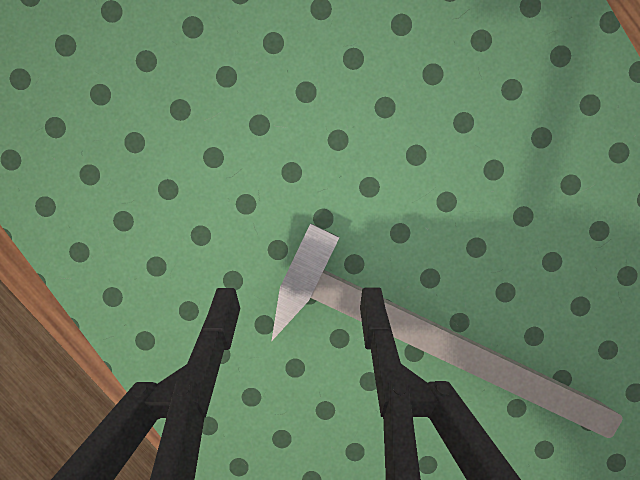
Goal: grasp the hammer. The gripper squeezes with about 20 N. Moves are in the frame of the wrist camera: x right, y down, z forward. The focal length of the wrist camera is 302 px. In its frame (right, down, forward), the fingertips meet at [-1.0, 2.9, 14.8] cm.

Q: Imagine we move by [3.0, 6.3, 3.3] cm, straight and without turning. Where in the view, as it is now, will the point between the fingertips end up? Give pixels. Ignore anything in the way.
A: [354, 393]

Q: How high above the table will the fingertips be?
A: 3.5 cm

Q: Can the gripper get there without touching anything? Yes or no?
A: Yes
